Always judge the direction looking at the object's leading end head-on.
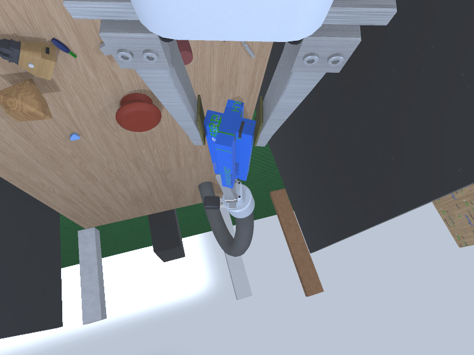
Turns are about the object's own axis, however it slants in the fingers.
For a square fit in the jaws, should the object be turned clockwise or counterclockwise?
Clockwise
